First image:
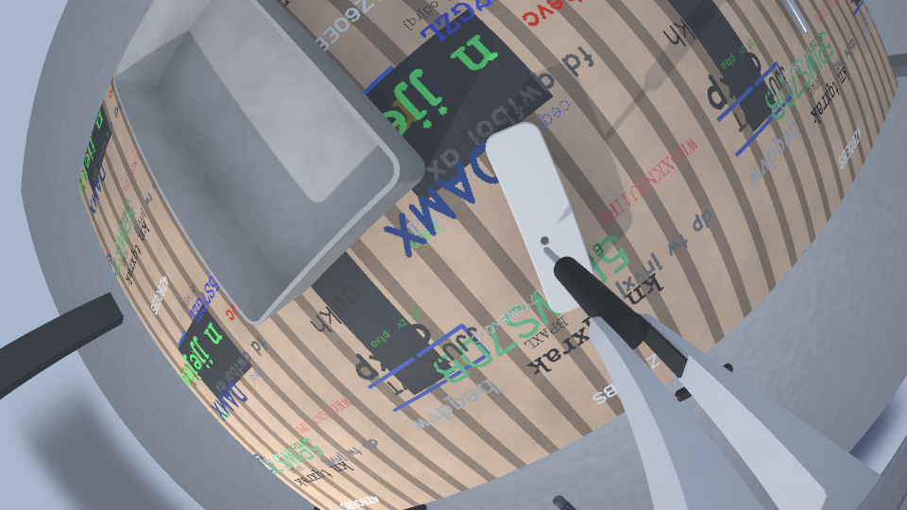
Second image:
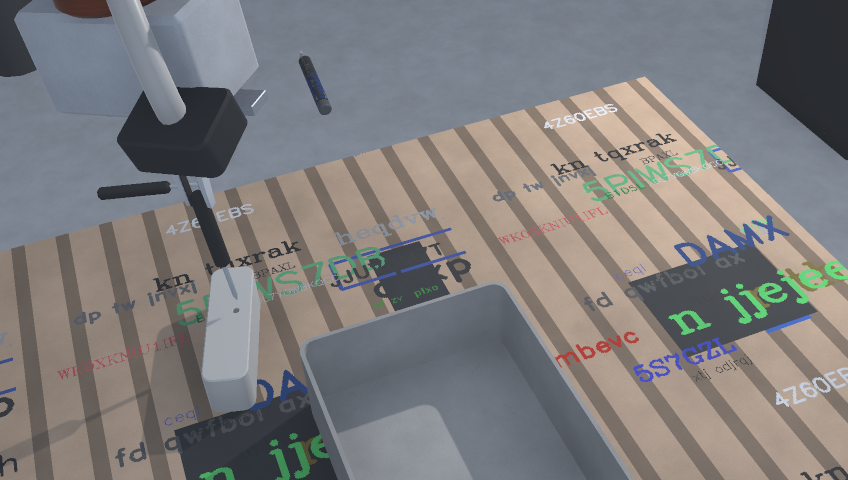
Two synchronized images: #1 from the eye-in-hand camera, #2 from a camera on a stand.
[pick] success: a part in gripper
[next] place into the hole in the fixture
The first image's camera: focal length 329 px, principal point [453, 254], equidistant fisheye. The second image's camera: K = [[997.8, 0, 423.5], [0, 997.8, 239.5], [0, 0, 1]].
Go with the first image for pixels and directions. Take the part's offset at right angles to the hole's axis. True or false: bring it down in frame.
False
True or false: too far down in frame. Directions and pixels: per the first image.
True
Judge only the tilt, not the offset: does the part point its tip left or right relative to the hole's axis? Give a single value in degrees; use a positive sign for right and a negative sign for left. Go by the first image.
-7
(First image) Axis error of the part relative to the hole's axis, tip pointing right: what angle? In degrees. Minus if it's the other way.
-7
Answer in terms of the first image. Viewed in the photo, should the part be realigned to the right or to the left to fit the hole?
Right
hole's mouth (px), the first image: [545, 240]
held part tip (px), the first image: [544, 247]
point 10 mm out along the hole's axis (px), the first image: [548, 245]
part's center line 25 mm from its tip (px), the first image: [560, 264]
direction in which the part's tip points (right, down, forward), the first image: [0.00, -0.27, 0.96]
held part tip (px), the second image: [237, 300]
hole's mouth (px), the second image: [235, 310]
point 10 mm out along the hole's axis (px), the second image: [232, 299]
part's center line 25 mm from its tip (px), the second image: [225, 269]
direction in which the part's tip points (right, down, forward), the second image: [0.16, 0.76, 0.62]
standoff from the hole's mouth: 8.1 mm
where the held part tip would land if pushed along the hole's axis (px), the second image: [239, 309]
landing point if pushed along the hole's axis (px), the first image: [541, 243]
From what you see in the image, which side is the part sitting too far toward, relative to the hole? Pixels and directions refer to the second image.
The right
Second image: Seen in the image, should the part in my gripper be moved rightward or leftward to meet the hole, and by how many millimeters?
Leftward, 2.3 mm
